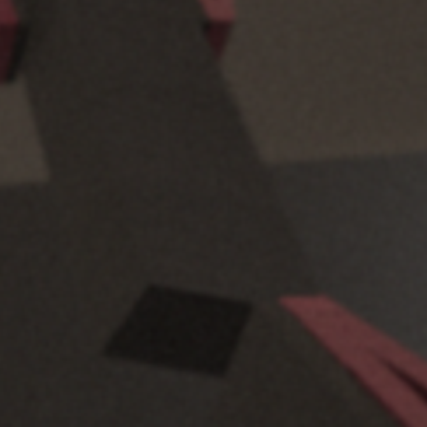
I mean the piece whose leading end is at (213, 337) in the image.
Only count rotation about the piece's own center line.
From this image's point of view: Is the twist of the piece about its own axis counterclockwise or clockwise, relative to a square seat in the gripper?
clockwise
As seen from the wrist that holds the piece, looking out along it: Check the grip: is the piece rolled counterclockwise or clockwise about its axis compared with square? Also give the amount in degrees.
counterclockwise, 12 deg
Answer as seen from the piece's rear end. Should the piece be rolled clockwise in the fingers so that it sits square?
yes
